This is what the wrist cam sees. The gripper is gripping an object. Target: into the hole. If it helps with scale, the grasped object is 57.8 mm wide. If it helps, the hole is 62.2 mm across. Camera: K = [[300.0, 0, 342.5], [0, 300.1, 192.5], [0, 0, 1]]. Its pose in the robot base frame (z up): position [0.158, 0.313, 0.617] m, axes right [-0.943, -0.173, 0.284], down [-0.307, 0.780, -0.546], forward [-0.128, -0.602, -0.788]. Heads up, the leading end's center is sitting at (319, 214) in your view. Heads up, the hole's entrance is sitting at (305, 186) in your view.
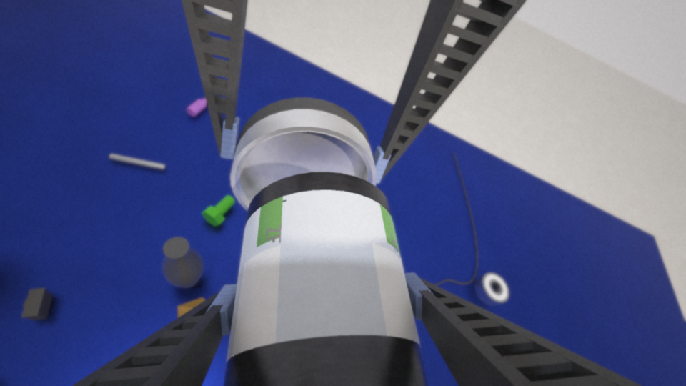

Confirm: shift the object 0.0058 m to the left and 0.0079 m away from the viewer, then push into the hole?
Not yet. Tilt the object's rear end 5 degrees toward the viewer, pivoting on its leading end. Then make that move, and push it straight in.

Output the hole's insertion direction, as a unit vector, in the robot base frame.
[0.23, -0.96, -0.16]

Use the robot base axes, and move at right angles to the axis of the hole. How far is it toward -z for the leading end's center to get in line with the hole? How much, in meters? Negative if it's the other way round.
+0.0088

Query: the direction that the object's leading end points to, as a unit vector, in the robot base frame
[0.24, -0.97, -0.08]

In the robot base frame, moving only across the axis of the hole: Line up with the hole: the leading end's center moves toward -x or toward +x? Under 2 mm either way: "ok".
+x
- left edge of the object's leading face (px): (254, 217)
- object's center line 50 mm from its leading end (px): (325, 346)
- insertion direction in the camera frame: [-0.10, -0.73, 0.68]
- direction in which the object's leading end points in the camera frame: [-0.08, -0.78, 0.62]

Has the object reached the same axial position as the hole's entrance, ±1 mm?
no
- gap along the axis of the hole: 0.0244 m
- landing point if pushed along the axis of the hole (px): (317, 174)
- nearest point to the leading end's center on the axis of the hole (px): (306, 226)
